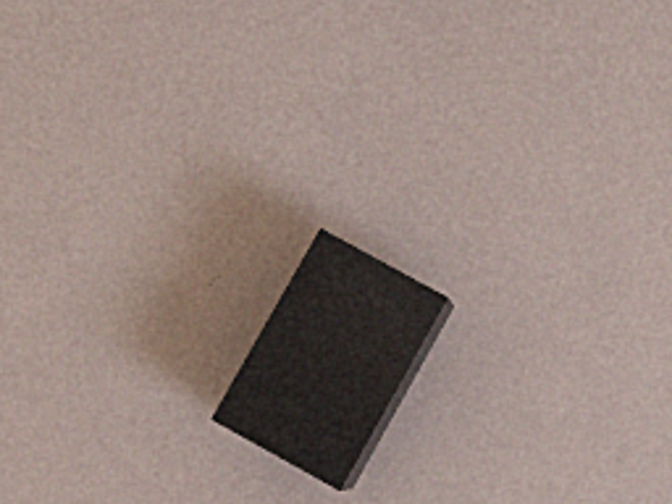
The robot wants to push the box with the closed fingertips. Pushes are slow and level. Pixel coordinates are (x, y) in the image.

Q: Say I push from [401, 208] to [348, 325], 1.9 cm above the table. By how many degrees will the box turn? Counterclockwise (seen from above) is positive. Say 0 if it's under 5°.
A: 0

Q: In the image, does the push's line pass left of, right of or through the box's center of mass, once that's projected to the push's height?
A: Through it

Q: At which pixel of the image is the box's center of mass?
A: [337, 360]
